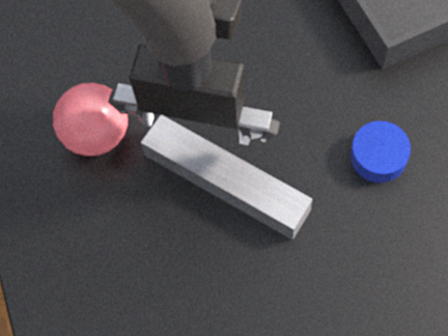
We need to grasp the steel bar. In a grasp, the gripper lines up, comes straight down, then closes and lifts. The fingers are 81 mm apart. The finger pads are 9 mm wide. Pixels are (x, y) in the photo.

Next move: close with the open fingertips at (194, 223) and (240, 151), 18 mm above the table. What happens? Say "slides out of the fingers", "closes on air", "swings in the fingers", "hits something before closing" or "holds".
holds
